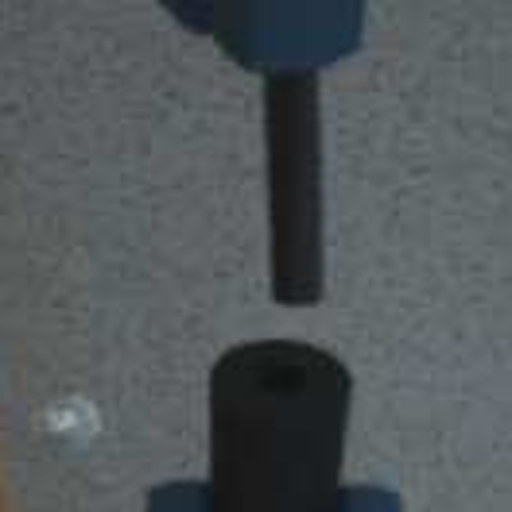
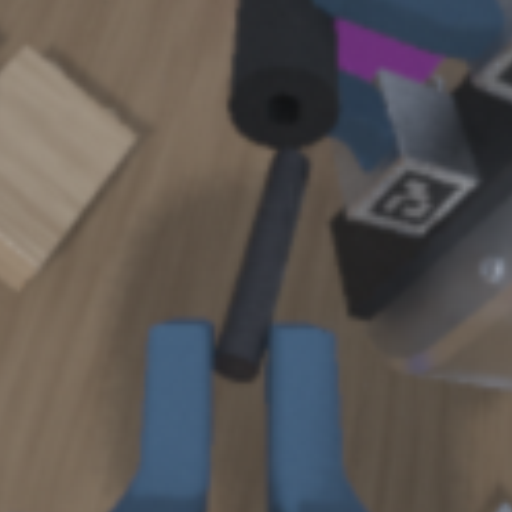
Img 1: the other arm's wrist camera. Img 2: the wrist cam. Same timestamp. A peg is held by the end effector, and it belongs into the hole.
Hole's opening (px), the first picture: (281, 378)
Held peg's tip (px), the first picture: (298, 296)
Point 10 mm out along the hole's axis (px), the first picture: (285, 297)
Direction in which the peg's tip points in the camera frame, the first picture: [0.06, 0.83, 0.55]
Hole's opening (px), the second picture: (283, 110)
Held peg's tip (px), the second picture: (291, 163)
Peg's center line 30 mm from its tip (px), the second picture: (236, 363)
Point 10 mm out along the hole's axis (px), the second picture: (282, 164)
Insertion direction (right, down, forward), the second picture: [0.08, -0.79, 0.61]
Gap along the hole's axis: 11 mm
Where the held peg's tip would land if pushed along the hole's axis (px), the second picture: (292, 106)
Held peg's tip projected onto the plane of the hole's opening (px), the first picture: (292, 383)

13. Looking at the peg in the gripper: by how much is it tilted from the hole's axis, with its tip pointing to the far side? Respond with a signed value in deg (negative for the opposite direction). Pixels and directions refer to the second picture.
1

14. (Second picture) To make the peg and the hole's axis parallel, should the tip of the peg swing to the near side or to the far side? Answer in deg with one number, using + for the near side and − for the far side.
1

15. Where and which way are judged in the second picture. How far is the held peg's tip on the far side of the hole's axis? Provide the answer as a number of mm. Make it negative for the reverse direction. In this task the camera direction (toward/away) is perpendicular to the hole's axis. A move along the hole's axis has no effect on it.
-1

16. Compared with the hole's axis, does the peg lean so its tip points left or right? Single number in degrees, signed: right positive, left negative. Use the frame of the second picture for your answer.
10

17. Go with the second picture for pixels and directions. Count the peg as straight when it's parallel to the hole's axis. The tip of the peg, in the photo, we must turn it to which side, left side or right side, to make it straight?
left

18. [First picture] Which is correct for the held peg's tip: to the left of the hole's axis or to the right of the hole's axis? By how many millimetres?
Right, 1 mm

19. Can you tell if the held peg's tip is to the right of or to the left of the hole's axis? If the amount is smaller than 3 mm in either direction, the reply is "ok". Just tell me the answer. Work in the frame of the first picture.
ok

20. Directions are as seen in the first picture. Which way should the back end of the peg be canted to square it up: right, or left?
It should be canted right.

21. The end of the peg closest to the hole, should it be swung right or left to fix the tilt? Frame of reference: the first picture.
It should be swung left.
